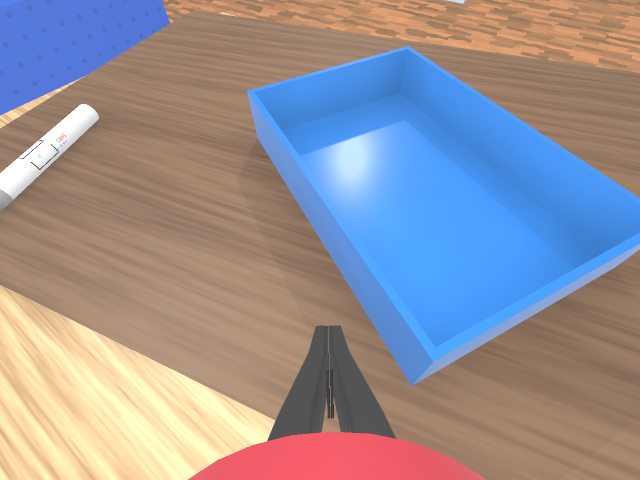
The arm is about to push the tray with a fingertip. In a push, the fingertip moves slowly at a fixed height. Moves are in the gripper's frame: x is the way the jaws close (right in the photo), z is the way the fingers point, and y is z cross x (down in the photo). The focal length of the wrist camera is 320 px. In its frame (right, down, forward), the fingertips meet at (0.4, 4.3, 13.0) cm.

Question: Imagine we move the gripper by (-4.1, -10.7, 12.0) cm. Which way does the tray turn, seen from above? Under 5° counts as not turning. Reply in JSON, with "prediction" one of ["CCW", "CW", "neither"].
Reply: {"prediction": "neither"}
